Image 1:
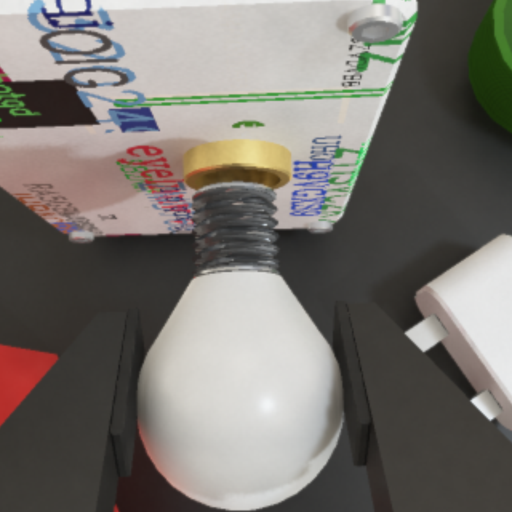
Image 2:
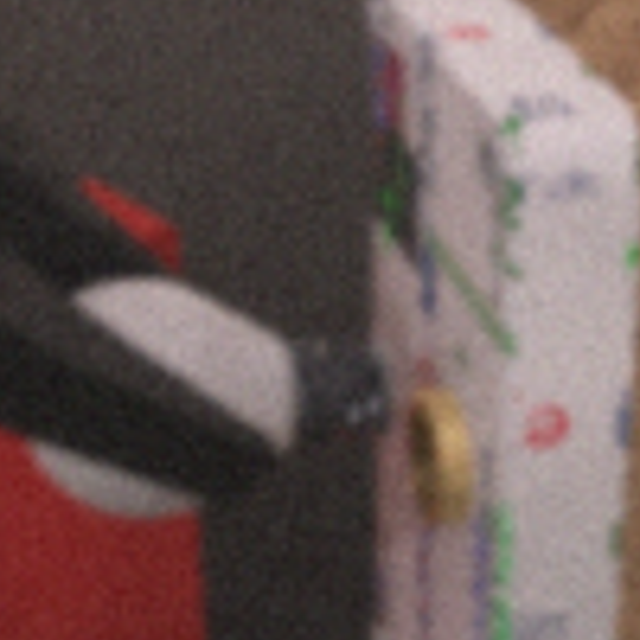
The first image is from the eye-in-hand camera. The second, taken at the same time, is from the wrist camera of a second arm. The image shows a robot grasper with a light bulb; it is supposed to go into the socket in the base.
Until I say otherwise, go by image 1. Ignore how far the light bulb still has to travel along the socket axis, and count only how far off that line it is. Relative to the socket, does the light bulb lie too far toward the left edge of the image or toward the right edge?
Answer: It lies too far toward the left edge.

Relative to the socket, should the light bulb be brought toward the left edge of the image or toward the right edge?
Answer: It should be brought toward the right edge.

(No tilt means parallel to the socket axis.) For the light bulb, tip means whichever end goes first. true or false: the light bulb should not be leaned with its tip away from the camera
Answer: true

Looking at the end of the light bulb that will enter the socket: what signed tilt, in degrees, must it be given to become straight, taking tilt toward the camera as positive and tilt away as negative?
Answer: 2.3°

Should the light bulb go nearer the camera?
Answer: No

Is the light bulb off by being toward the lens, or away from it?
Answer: Toward the lens, 11.9 mm.
